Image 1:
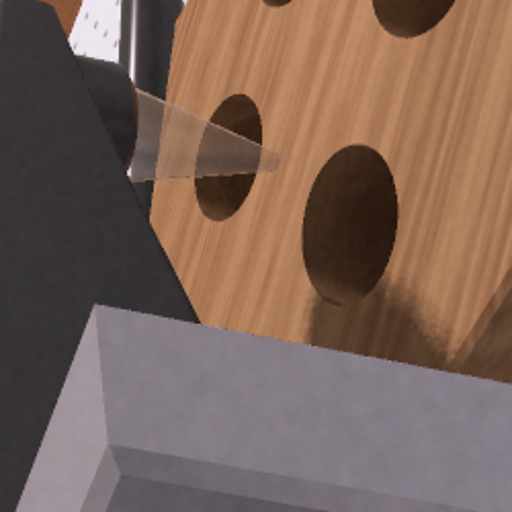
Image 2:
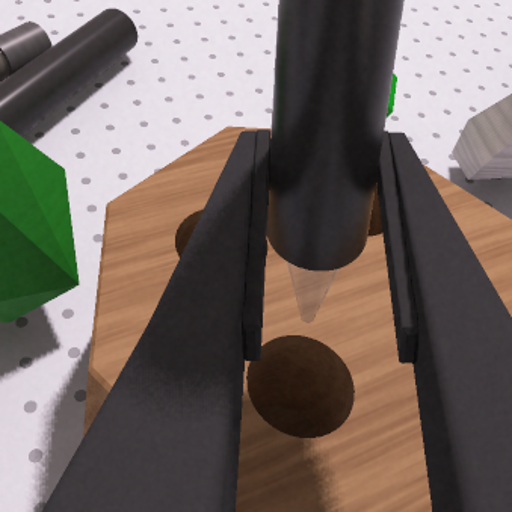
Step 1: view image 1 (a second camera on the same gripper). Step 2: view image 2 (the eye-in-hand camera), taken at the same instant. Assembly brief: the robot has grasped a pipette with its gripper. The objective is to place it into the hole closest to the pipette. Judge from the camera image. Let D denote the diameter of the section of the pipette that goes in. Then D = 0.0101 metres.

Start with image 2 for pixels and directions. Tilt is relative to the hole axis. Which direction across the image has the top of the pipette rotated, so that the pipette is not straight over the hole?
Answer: Left

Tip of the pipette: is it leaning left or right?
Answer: Right.

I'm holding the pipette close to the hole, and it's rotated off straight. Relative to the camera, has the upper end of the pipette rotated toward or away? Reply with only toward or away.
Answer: toward

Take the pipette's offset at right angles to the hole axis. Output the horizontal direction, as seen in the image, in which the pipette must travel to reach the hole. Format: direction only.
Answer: right

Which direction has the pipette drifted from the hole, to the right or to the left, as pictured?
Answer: It has drifted to the left.

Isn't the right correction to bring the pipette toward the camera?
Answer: Yes

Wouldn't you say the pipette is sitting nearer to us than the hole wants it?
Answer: No

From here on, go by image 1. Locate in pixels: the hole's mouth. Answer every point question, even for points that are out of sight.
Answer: (347, 222)

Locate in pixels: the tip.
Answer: (274, 161)

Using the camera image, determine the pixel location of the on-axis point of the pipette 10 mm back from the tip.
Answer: (189, 145)

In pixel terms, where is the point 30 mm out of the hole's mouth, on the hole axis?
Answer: (87, 137)

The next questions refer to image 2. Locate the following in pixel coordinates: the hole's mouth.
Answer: (300, 383)

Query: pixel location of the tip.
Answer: (307, 316)

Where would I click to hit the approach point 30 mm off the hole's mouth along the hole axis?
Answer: (341, 240)

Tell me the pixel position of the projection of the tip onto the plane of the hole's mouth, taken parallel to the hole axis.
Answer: (299, 345)

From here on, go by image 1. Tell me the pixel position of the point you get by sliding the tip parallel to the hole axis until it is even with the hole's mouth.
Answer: (326, 179)

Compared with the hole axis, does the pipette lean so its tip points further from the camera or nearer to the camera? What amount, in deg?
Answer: 1.3 degrees nearer

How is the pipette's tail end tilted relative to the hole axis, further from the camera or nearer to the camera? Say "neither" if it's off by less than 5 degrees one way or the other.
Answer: neither

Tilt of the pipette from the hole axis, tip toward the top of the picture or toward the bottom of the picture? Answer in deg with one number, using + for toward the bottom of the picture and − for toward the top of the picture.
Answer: -7.0
